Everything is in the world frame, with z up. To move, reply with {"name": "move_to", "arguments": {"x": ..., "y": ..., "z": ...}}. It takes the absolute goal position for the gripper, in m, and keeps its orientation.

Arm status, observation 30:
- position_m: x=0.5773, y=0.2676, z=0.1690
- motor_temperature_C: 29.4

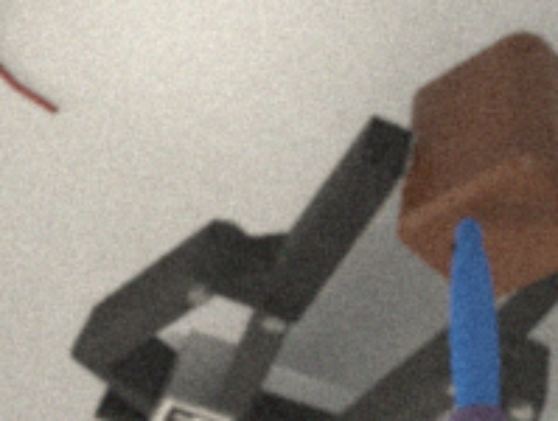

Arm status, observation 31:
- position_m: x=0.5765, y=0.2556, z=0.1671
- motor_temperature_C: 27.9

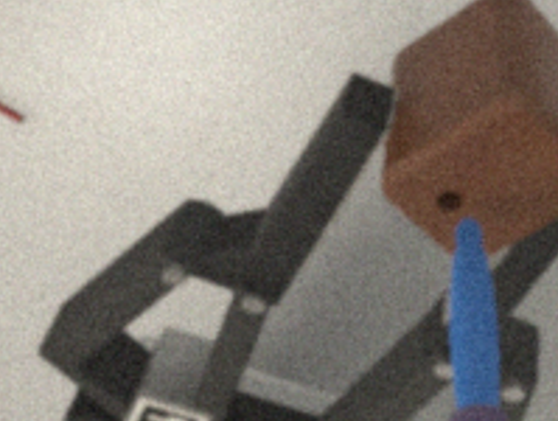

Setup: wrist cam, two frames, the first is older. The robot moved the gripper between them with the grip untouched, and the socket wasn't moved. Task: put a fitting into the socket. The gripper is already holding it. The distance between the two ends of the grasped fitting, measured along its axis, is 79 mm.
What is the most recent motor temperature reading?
27.9 C

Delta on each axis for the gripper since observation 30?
x=-0.0008, y=-0.0120, z=-0.0019
